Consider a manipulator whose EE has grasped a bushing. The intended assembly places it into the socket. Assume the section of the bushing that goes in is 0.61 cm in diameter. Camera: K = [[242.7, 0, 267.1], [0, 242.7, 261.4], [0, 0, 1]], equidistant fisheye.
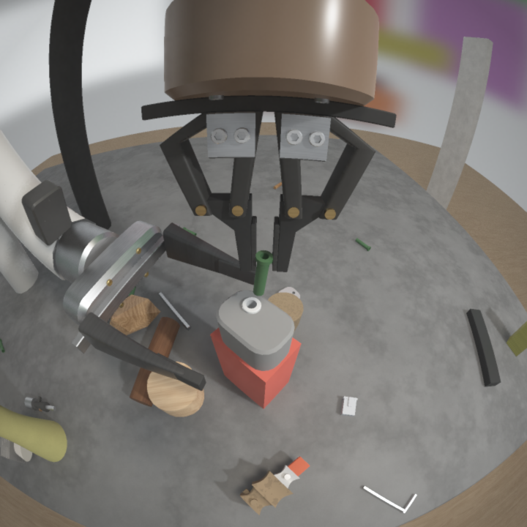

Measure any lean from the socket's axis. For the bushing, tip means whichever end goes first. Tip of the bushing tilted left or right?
Left
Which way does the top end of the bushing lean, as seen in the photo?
Right
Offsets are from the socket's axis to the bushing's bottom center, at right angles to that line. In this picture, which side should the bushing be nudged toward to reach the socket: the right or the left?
It should be nudged toward the left.
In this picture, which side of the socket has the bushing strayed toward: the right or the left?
It has strayed toward the right.
